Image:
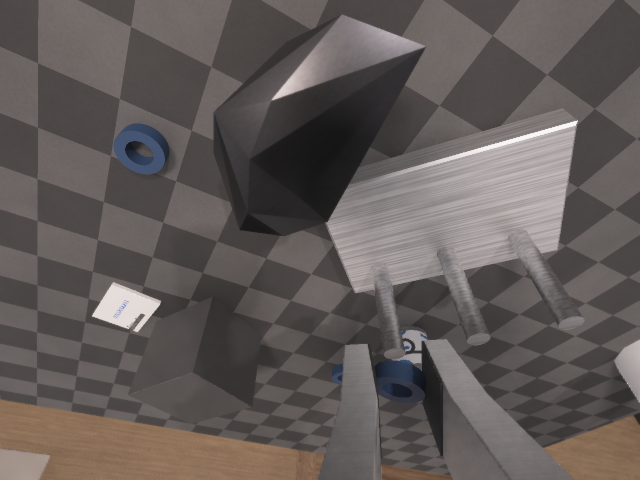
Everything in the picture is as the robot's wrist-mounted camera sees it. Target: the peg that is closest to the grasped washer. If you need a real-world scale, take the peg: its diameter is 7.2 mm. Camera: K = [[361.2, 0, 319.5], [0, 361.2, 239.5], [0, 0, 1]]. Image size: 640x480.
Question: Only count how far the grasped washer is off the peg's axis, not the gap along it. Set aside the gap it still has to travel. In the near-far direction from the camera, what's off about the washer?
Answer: It's too near the camera.
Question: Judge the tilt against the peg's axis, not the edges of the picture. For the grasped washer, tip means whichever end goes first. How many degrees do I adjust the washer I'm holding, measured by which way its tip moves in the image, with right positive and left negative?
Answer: -16°
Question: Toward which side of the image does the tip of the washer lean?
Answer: Right
